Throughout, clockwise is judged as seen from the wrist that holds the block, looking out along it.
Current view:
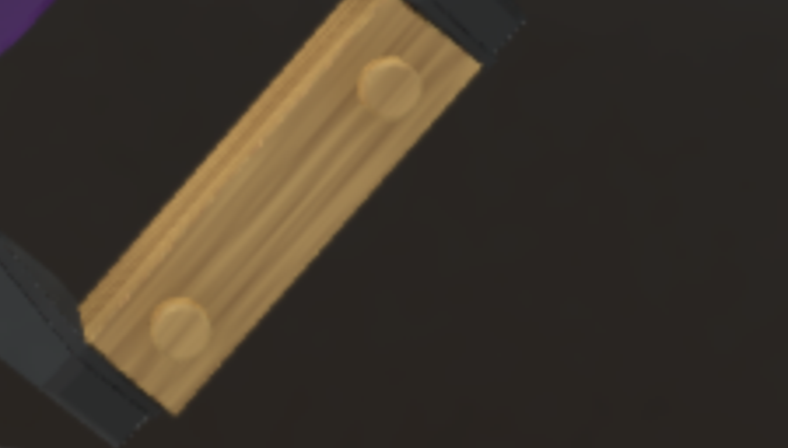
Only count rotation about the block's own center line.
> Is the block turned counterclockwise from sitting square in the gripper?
No
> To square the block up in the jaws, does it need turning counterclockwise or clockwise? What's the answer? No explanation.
Counterclockwise
